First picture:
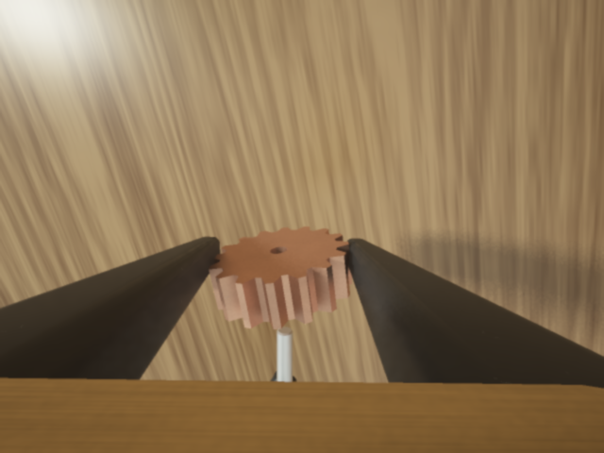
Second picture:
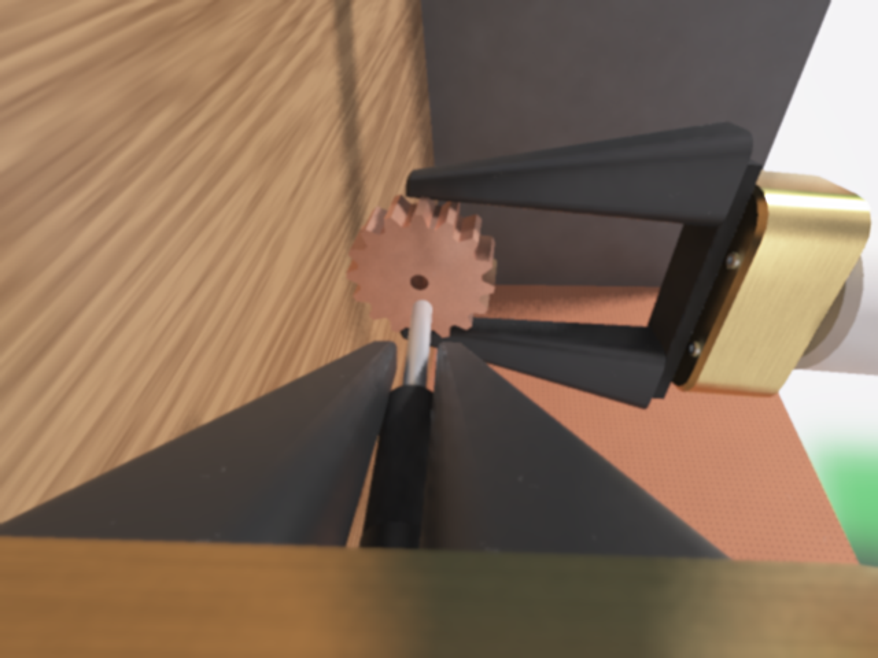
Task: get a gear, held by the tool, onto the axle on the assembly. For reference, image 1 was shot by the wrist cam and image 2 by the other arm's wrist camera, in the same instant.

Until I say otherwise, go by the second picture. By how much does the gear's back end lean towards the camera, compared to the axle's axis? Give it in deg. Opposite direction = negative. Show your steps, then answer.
Leading end at (419, 282)
10 mm back along its center line: (424, 266)
If it were straight, that would be at (420, 269)
The difference has a component of 3.8 px closer to the camera
At about 2.58 px/mm, that's 3.8 / 2.58 = 1.5 mm
Its back end leans asin(1.5 / 10) = 9° that way, so its leading end points farther from the camera
Answer: 9
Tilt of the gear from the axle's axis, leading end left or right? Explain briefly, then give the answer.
Leading end at (419, 282)
10 mm back along its center line: (424, 266)
If it were straight, that would be at (420, 269)
The difference has a component of 2.8 px right
At about 2.86 px/mm, that's 2.8 / 2.86 = 1.0 mm
Its back end leans asin(1.0 / 10) = 6° that way, so its leading end points left
Answer: left
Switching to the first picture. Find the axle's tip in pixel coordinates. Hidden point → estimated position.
(284, 330)
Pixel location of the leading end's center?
(284, 288)
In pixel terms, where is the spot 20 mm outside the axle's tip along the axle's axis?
(284, 280)
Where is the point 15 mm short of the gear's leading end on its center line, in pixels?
(278, 251)
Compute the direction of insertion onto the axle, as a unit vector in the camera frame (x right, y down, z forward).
[-0.01, 0.98, 0.22]
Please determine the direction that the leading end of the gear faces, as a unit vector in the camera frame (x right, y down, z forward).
[0.13, 0.94, 0.32]
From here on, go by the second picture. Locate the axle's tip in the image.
(422, 307)
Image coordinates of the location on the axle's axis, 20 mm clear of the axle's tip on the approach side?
(425, 277)
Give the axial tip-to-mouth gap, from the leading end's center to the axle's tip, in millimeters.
16.0 mm
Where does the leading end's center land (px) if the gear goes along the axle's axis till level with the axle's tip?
(416, 307)
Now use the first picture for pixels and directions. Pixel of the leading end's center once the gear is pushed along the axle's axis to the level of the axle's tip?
(284, 327)
